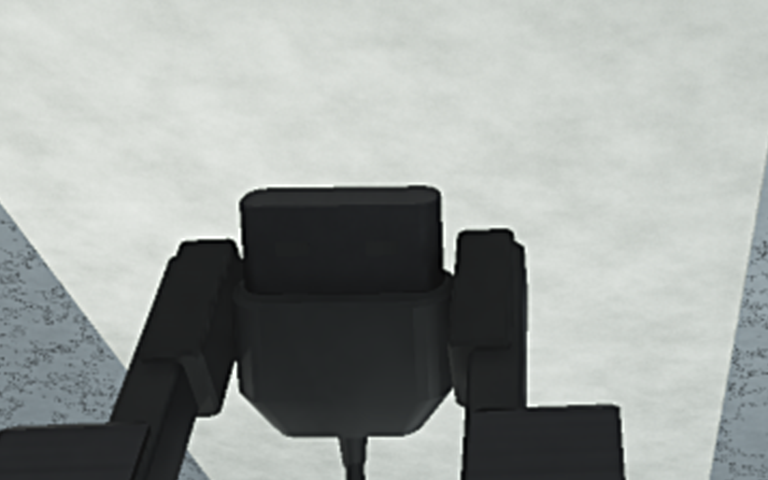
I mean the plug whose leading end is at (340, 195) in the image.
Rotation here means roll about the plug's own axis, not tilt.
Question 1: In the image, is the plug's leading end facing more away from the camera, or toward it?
Toward
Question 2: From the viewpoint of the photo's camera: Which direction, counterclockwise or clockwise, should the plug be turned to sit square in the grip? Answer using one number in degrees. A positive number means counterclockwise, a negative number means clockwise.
2
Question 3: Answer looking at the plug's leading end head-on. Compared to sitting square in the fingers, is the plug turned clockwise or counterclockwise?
Clockwise
